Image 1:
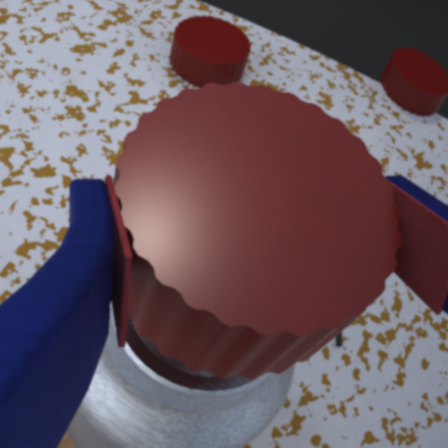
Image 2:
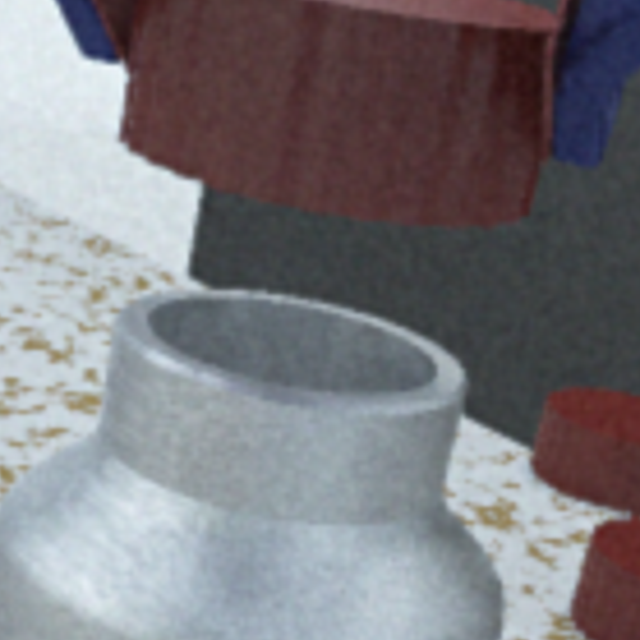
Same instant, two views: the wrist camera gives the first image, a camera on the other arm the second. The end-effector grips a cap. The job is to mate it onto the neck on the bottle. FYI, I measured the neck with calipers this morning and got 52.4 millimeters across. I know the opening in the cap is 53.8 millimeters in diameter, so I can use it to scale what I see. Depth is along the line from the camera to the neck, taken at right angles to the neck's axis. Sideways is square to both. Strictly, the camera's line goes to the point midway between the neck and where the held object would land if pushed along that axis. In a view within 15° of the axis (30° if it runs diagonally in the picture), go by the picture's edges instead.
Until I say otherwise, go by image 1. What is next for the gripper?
It's lined up and straight, so guide it straight on.
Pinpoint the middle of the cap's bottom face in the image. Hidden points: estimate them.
[233, 254]
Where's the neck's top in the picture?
[208, 299]
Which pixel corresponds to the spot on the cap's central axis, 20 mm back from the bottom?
[260, 203]
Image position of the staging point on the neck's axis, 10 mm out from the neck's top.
[217, 283]
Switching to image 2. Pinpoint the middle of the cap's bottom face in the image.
[323, 169]
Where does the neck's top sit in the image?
[292, 342]
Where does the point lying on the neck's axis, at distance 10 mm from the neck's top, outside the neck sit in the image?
[305, 275]
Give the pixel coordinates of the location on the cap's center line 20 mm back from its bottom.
[352, 22]
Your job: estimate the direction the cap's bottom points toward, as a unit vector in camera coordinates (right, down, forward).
[-0.16, 0.90, 0.41]
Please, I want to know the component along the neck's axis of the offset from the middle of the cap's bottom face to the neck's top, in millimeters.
25 mm
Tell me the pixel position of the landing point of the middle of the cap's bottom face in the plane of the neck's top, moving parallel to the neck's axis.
[290, 341]
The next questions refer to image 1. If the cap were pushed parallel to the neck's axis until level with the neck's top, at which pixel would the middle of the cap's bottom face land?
[206, 300]
